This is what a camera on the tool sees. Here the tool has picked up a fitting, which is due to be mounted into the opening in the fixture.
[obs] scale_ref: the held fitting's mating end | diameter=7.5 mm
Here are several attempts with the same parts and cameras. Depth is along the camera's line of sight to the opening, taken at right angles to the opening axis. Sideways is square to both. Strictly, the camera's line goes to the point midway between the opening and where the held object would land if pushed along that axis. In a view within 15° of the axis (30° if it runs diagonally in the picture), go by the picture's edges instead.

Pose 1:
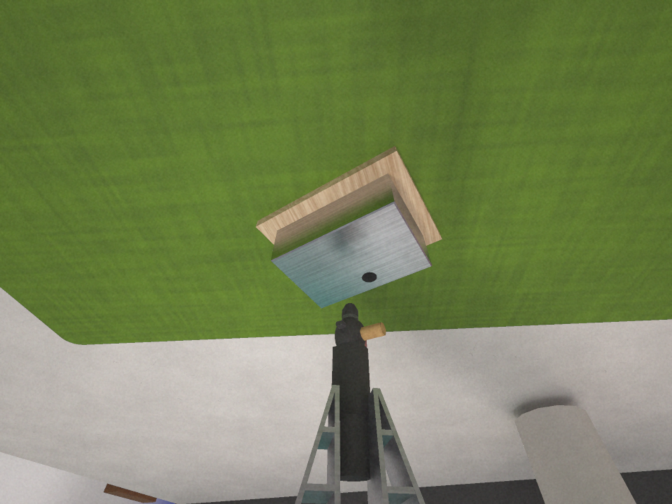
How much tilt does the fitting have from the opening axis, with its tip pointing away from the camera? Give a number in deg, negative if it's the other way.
-4

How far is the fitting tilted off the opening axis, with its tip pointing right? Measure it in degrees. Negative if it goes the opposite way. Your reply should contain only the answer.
2

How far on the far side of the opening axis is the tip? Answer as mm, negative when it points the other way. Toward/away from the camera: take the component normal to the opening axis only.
-2.8

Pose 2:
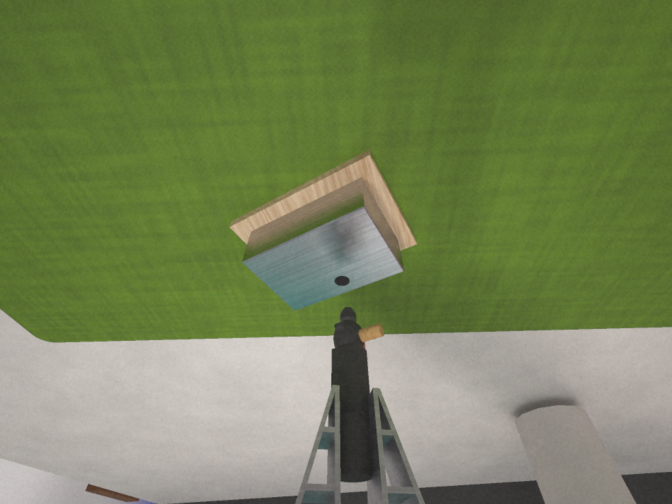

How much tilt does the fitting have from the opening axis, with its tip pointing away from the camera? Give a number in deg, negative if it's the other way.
0

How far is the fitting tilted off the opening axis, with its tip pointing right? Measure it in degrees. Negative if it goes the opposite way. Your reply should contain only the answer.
0

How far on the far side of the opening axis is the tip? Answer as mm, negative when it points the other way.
0.6

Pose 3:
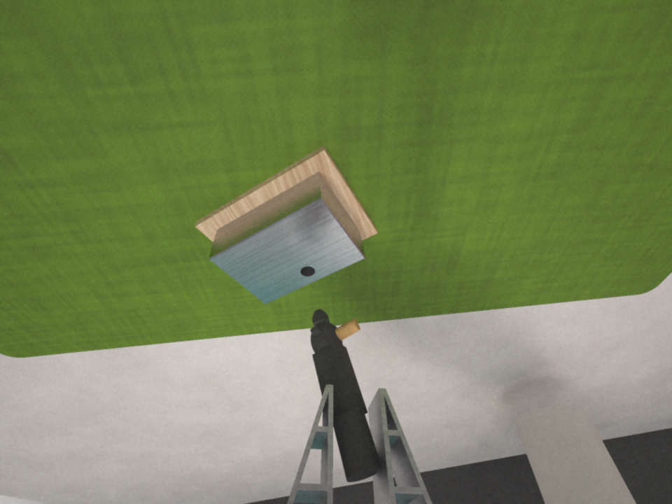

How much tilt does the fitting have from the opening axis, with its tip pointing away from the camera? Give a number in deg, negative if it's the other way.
1

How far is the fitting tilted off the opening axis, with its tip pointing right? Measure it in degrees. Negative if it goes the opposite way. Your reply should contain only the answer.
-10

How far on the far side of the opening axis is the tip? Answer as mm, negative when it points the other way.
-2.0

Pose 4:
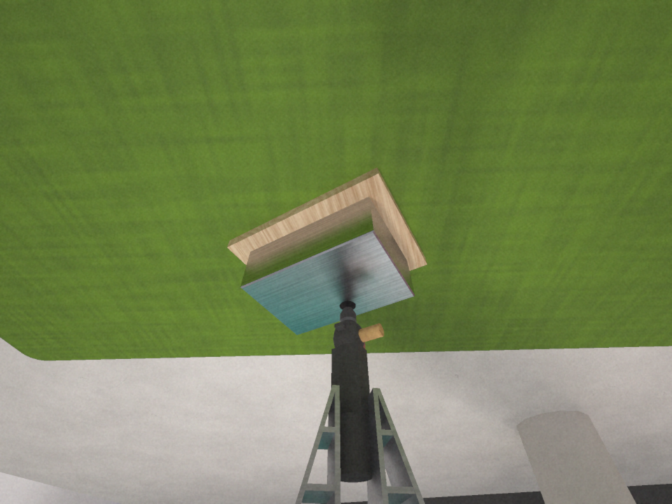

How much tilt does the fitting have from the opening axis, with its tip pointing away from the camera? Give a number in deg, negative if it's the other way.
0

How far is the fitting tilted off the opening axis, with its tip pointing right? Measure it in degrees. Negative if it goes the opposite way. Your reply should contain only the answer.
0

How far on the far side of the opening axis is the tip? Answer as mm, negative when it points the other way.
0.0

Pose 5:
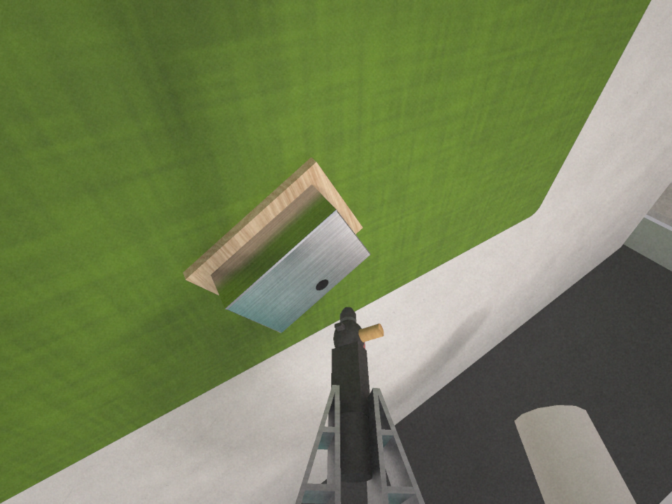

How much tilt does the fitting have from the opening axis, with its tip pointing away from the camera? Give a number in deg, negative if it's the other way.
14

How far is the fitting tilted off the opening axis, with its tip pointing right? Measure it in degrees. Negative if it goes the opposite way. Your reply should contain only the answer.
28

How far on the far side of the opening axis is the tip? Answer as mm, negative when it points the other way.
-5.3

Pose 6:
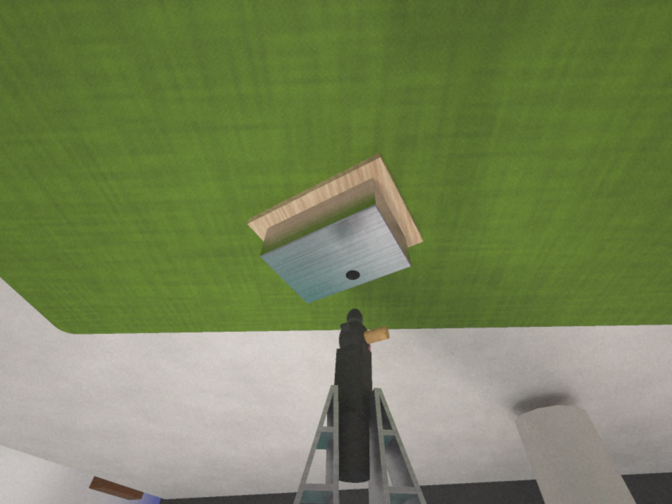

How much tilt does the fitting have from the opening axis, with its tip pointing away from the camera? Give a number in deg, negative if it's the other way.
1

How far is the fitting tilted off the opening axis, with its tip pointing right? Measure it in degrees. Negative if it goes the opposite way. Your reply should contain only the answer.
3

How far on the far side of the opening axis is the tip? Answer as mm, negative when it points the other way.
-3.9

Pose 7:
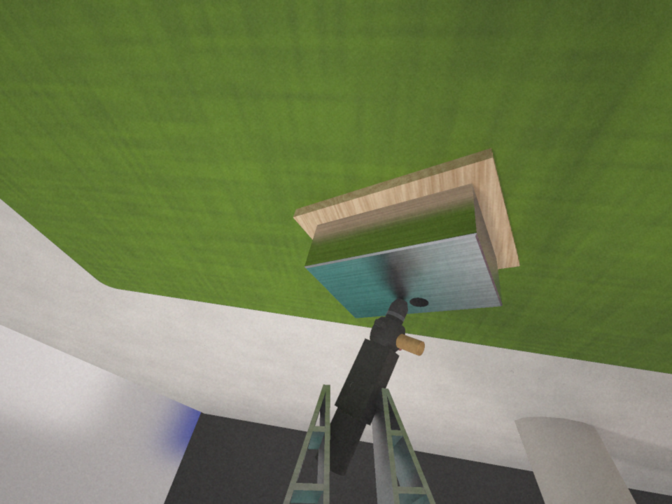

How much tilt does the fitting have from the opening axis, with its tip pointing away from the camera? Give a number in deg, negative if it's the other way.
-13

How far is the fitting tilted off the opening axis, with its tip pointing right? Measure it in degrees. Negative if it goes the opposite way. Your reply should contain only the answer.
18

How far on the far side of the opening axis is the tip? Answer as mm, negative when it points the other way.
-1.8

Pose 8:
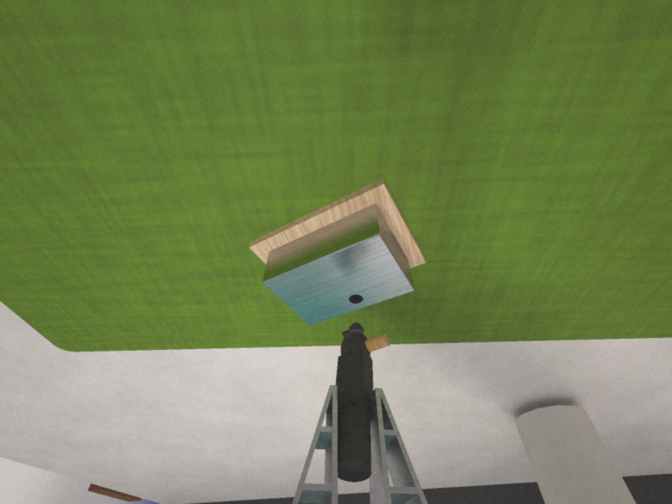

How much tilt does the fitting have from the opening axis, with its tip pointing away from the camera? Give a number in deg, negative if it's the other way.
15

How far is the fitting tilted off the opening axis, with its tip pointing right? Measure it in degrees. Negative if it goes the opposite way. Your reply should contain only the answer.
3

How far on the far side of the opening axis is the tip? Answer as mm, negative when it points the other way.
-3.6
